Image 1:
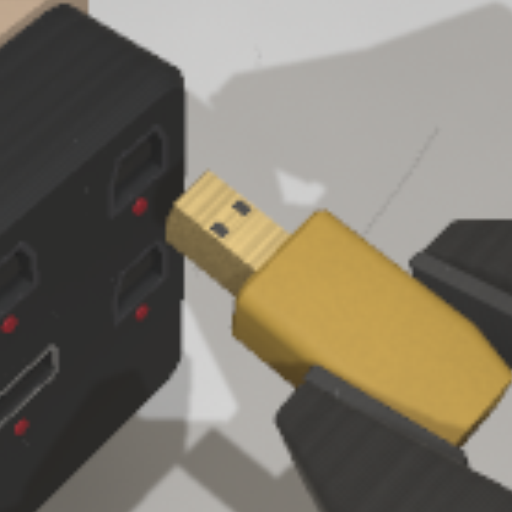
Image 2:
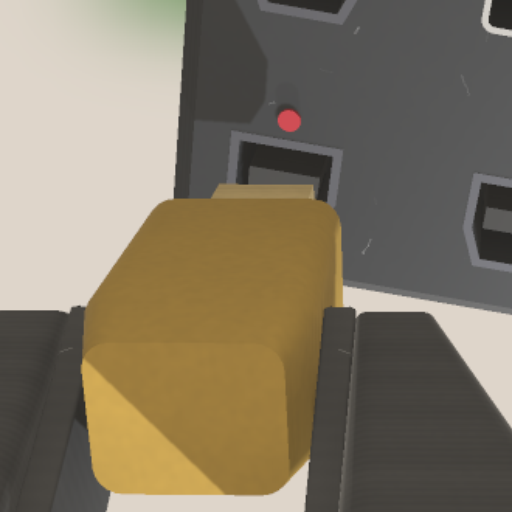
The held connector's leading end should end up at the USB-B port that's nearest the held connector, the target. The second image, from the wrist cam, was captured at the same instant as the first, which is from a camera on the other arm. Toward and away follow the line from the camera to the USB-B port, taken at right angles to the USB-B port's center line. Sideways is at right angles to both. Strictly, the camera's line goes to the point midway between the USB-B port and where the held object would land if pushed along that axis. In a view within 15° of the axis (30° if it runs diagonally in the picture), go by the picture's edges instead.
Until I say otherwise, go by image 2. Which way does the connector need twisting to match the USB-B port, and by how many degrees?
Clockwise, 9.8°
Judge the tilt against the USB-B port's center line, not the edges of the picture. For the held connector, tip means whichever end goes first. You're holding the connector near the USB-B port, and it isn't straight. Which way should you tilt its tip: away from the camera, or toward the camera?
toward
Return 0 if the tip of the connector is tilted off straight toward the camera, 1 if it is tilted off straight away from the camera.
1
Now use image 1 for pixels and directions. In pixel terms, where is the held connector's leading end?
(189, 200)
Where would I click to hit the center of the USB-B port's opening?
(138, 168)
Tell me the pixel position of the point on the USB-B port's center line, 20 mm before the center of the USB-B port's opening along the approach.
(283, 261)
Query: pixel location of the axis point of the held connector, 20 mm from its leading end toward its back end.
(334, 317)
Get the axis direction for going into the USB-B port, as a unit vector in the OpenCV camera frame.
[-0.72, -0.45, 0.52]
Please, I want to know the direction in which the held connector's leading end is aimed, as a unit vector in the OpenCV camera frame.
[-0.71, -0.58, 0.40]
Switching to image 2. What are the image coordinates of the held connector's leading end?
(268, 224)
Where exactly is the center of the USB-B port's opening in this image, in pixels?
(282, 186)
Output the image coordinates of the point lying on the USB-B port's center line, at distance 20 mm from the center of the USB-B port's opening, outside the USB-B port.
(241, 300)
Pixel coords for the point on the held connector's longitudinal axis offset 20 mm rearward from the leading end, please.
(232, 311)
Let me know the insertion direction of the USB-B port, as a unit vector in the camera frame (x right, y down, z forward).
[0.07, -0.53, 0.84]
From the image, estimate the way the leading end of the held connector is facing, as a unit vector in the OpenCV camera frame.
[0.03, -0.38, 0.92]
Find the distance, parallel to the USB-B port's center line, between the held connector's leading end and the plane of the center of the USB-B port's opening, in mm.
7.3 mm
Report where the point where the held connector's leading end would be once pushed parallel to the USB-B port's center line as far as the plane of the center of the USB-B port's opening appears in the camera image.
(282, 186)
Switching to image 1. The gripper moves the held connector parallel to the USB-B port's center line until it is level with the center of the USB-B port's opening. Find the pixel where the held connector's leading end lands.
(138, 167)
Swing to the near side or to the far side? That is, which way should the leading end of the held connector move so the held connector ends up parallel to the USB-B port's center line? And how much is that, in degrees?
7.8° to the far side
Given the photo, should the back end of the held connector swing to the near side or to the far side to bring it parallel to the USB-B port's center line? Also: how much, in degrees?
7.8° to the near side
